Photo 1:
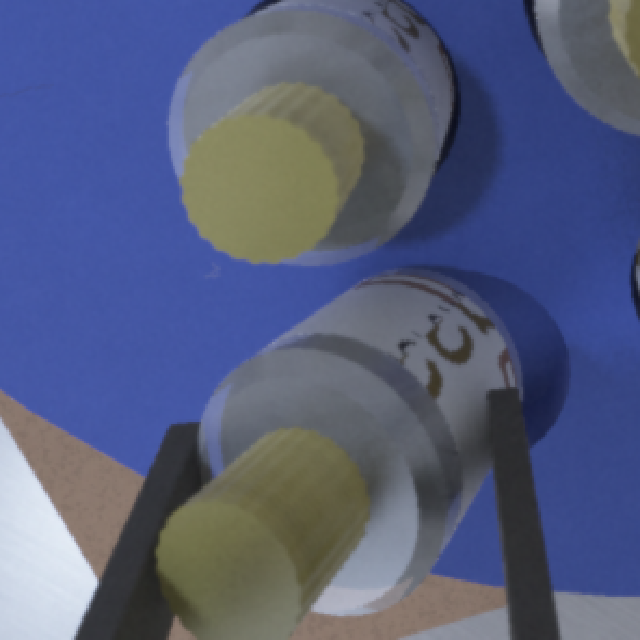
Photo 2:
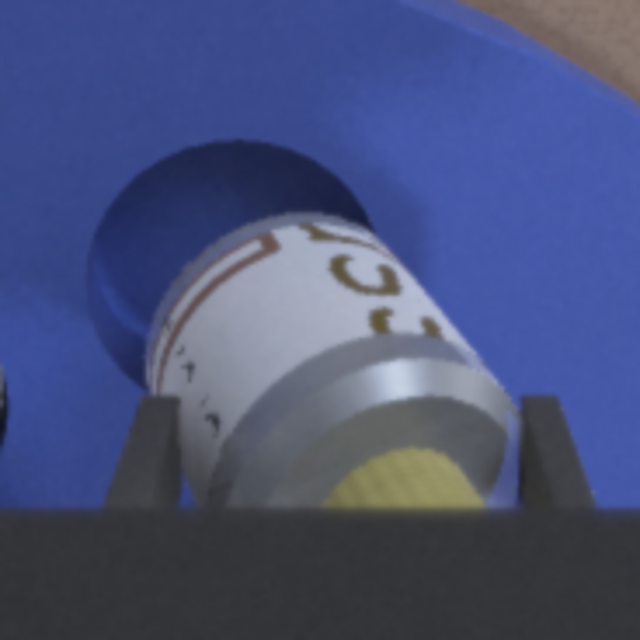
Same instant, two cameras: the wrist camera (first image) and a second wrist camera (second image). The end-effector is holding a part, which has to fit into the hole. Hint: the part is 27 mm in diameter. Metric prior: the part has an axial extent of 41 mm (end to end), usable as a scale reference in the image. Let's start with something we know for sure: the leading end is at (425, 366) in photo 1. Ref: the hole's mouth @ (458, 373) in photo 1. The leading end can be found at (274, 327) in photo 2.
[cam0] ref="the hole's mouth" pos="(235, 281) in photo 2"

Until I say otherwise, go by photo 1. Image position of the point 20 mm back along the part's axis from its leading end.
(350, 446)

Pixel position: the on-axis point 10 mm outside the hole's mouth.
(452, 419)

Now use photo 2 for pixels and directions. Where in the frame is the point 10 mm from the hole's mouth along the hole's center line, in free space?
(237, 324)

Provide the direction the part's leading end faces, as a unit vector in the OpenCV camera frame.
[-0.37, -0.34, 0.87]

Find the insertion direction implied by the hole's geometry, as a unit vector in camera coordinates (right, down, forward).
[-0.10, -0.22, 0.97]

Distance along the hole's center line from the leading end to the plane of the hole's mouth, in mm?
3.6 mm

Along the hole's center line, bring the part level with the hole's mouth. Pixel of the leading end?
(273, 311)

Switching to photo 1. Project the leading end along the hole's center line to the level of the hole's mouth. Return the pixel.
(428, 351)

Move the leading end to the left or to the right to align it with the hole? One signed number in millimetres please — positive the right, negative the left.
4.4

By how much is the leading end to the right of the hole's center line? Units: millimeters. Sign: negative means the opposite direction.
-4.4

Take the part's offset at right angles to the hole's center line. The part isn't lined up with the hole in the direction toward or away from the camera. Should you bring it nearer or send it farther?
Farther

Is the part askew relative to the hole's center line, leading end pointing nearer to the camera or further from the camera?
further

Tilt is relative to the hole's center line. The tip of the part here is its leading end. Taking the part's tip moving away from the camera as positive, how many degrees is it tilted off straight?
4.5°

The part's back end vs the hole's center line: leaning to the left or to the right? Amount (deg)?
left, 17.1°
